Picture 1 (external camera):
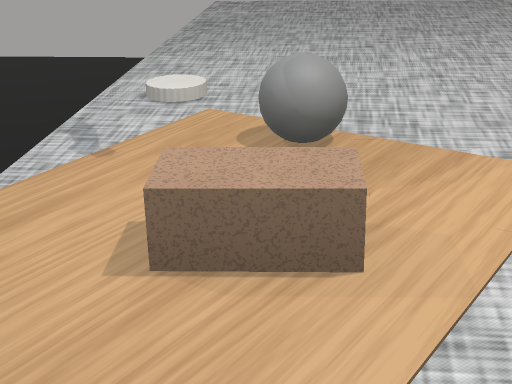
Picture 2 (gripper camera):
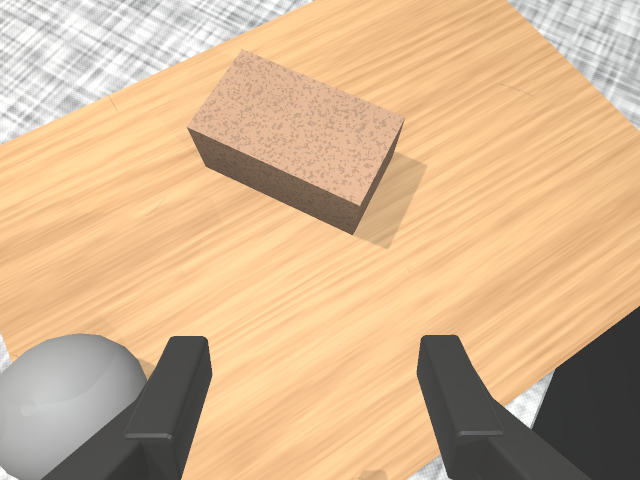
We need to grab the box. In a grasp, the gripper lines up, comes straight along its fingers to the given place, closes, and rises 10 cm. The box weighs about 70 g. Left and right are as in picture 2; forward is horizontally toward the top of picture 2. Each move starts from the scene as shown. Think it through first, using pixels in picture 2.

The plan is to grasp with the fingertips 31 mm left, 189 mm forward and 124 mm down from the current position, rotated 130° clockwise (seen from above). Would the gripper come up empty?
Open fingertips: (243, 108) and (296, 59)
Their height above the table: 6 mm
Way in: a finger hits the box at (237, 97).
Answer: Yes

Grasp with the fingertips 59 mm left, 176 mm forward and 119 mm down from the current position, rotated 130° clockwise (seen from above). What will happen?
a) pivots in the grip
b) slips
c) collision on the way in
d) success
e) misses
Open fingertips: (197, 120) and (255, 69)
Their height above the table: 11 mm
Way in: clear.
Between the pads: nothing. They close 6 mm short of it.
Answer: e

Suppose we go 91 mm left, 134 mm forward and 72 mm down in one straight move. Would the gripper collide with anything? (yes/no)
Path of the gripper's tip: (314, 356) to (142, 101)
Height above the table: 130 mm to 57 mm
Nothing is in the way.
Answer: no

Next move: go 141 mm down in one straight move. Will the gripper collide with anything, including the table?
Path of the gripper's tip: (314, 356) to (314, 375)
Height above the table: 130 mm to -12 mm
After 125 mm, a finger hits the table at (367, 384).
Answer: Yes
